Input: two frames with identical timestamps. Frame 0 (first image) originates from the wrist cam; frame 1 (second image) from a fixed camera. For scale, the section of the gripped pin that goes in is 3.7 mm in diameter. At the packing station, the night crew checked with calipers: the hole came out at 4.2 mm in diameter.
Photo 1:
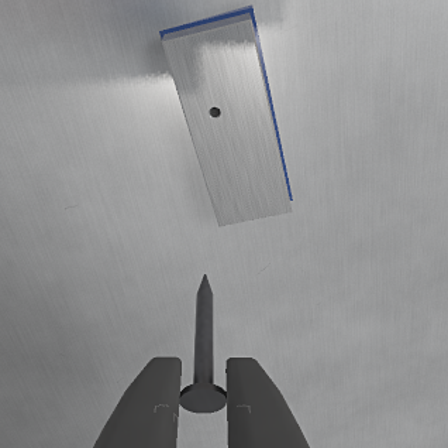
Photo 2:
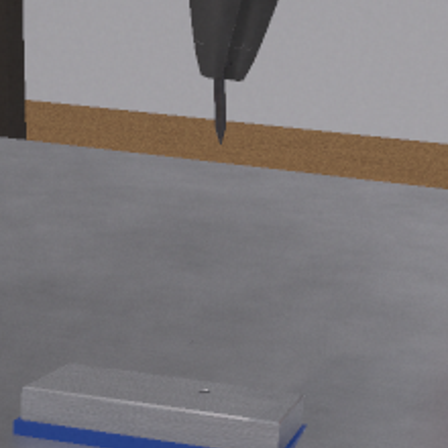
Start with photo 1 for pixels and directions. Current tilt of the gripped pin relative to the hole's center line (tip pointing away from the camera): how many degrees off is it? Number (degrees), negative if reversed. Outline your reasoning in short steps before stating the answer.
If it were straight, the gripped pin would be seen about 45° from end-on
It's seen about 50° from end-on
Its tail end leans 50 - 45 = 5° away from the camera, so its tip points towards the camera
Final answer: -5
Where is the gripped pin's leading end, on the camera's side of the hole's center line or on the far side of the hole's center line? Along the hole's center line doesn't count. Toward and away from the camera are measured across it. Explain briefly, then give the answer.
Photo 1: tip at [205, 274], hole at [214, 112]
Photo 2: tip at [220, 144], hole at [204, 391]
Let g be the gap along the axis, d the offset away from photo 1's camera, and s the offset to the right in photo 1
s ≈ -2.3 mm
In photo 1 it looks 35.4 mm out along the axis: 0.42 g + 0.91 d + 0.02 s = 35.4
In photo 2 it looks 79.4 mm out along the axis: 0.96 g + 0.16 d - 0.25 s = 79.4
Solving: g = 81.9 mm, d = 1.1 mm
Final answer: Far side
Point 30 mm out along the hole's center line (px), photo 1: [215, 151]
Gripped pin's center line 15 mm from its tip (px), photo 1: [204, 338]
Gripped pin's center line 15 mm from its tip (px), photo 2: [219, 98]
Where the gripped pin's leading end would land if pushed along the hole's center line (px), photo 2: [205, 388]
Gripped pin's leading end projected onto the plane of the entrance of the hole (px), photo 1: [208, 116]
